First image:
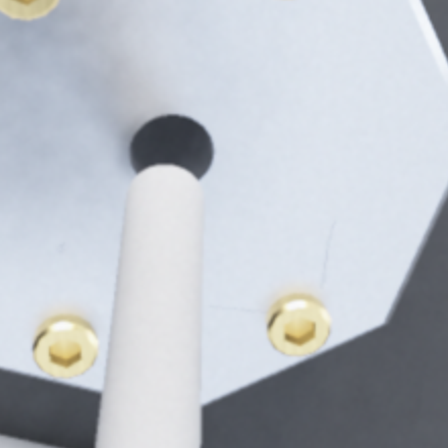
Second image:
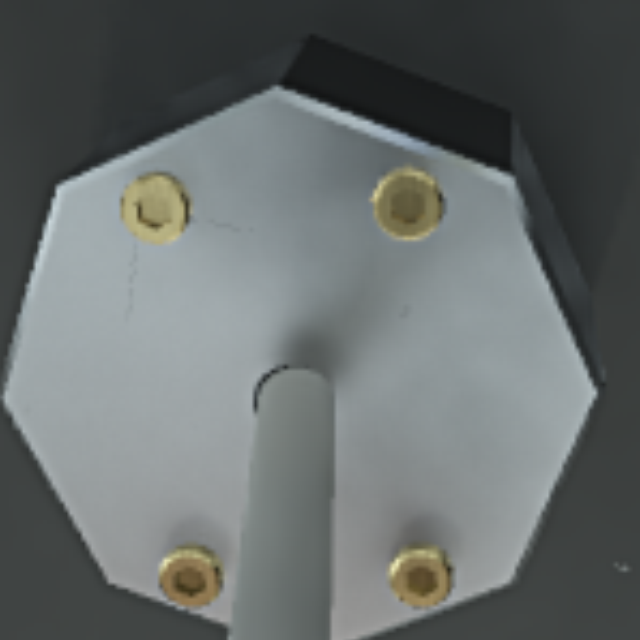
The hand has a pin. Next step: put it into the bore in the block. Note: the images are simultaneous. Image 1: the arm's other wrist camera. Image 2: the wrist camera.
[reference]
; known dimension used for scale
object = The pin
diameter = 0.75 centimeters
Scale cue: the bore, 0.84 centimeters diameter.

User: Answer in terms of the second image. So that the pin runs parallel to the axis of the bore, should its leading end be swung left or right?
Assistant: Right
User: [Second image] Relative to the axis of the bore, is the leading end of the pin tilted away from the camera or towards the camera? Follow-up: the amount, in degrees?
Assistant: Towards, 1°
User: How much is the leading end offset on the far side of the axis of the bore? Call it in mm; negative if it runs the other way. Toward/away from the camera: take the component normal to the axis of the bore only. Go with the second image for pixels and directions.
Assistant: -2.6
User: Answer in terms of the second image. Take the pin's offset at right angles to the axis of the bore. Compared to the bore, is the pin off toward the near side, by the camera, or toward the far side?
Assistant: Toward the near side, 2.6 mm.
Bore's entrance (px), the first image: (171, 152)
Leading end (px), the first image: (165, 201)
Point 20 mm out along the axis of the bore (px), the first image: (186, 254)
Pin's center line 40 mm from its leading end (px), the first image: (148, 437)
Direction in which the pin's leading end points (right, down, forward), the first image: [-0.03, -0.42, 0.91]
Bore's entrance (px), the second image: (293, 404)
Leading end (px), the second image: (296, 403)
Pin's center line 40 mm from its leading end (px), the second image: (280, 633)
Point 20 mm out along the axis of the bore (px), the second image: (266, 490)
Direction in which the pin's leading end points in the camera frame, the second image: [-0.03, -0.42, 0.91]
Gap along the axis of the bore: 5.5 mm
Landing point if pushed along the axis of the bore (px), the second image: (303, 382)
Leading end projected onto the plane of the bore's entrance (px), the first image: (161, 175)
